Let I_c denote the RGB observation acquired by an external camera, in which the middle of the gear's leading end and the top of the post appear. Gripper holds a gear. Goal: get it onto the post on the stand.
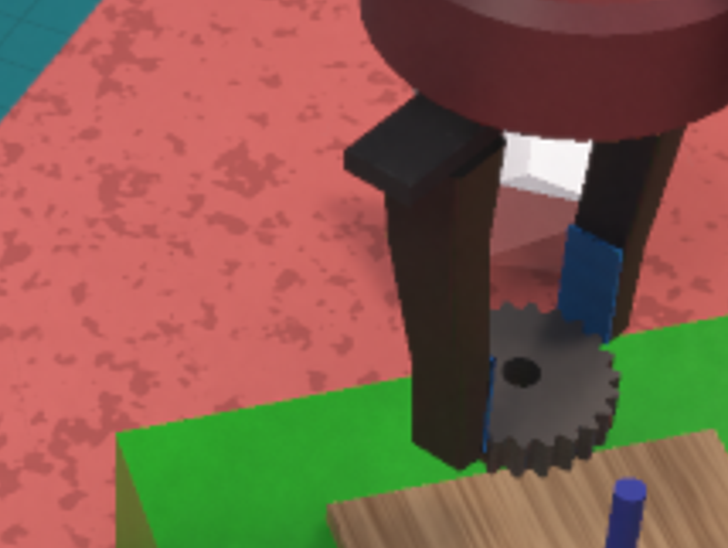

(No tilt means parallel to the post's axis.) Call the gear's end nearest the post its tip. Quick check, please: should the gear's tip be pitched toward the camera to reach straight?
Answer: Yes

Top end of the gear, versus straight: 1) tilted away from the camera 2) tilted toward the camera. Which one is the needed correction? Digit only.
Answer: 1

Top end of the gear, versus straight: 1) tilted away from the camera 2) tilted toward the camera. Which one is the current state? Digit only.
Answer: 2

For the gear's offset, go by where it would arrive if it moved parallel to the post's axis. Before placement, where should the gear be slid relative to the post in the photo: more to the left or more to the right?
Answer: It should be slid more to the right.

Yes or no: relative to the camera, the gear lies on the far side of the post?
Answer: Yes
